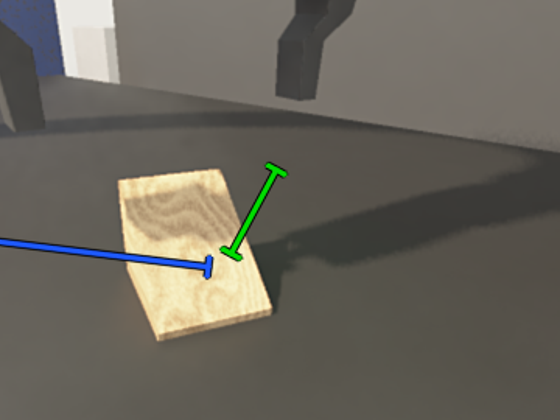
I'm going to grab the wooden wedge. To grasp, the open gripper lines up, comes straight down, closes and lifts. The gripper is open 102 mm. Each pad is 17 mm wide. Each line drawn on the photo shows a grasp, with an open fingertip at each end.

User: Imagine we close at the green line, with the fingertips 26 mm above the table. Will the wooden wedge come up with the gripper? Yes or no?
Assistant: No
